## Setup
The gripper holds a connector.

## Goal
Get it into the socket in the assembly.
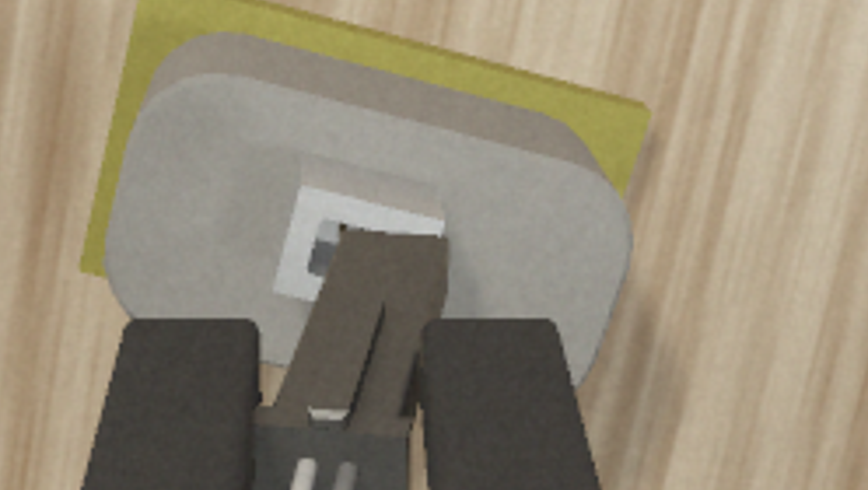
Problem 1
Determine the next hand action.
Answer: Tilt the connector's back end 13.1 deg to the right and 7.3 deg toward the viewer, pivoting on its tip. Twist it 15.3 deg clockwise, as seen from its back end. Shift the connector 3.0 mm to the left and 7.0 mm away from the viewer. Then guide it straight in.
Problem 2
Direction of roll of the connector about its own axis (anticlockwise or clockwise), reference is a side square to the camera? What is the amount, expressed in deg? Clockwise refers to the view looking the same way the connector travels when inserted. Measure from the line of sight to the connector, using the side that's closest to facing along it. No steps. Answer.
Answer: anticlockwise, 15.7 deg
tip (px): (395, 260)
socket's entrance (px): (358, 256)
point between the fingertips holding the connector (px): (340, 363)
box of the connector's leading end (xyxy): [342, 226, 450, 294]
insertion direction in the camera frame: [-0.03, -0.38, 0.92]
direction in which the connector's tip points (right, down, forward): [0.18, -0.51, 0.84]
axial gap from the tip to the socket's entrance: 22.9 mm
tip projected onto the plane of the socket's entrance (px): (380, 176)
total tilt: 15.0 deg
